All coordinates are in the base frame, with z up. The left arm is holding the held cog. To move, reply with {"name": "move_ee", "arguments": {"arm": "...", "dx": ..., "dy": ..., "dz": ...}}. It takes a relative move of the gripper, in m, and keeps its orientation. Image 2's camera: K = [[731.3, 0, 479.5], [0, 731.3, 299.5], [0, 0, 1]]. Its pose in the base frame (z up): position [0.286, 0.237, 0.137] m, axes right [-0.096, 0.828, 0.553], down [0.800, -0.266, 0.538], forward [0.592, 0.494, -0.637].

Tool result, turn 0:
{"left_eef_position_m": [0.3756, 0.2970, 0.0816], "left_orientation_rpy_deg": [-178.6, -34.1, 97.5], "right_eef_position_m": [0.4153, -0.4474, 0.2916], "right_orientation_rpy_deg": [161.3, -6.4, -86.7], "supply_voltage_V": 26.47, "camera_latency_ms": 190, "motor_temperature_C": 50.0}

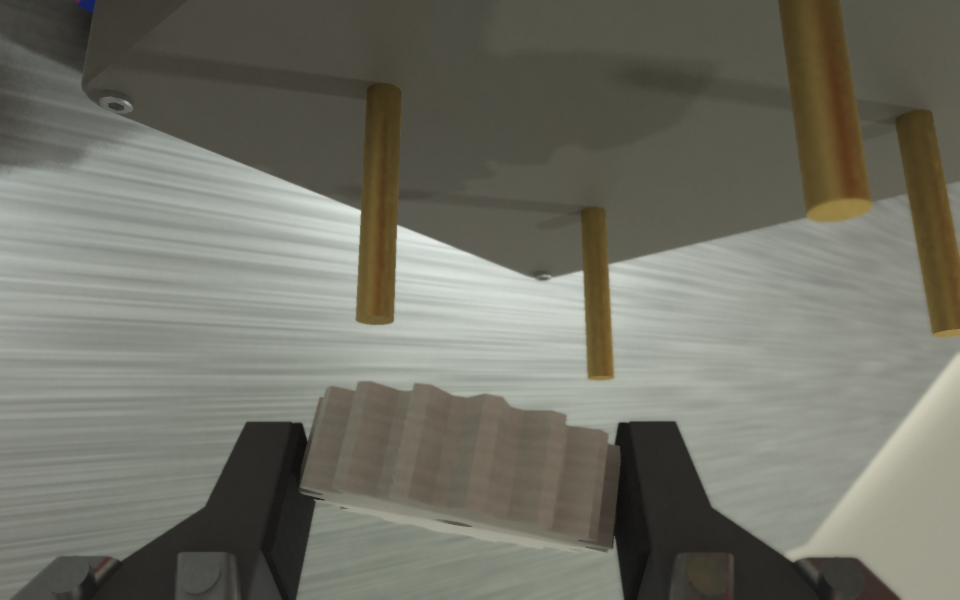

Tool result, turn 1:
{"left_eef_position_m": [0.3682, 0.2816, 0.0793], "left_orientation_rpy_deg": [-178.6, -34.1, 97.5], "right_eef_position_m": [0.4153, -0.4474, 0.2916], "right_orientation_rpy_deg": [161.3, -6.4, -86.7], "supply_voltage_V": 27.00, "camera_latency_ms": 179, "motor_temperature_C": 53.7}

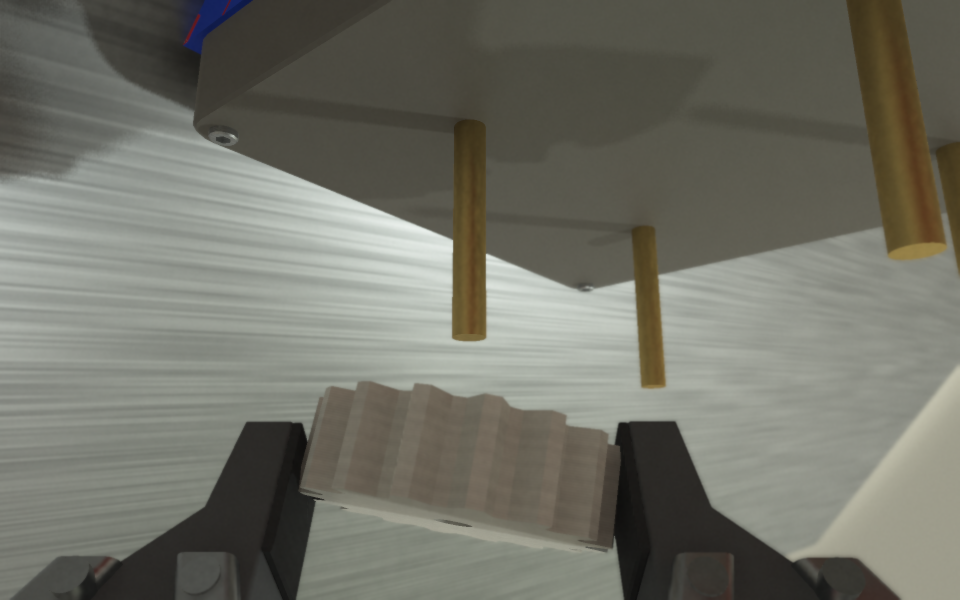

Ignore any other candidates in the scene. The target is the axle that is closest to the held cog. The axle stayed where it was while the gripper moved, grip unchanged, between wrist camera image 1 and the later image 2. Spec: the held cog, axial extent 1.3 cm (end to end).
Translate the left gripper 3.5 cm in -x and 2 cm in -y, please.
{"name": "move_ee", "arguments": {"arm": "left", "dx": -0.0350, "dy": -0.0200, "dz": 0.0000}}
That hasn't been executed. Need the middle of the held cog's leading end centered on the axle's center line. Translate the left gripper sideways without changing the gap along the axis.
{"name": "move_ee", "arguments": {"arm": "left", "dx": 0.0024, "dy": 0.0010, "dz": -0.0015}}
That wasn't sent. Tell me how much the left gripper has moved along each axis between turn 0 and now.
[-0.0074, -0.0154, -0.0023]
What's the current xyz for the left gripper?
[0.3682, 0.2816, 0.0793]
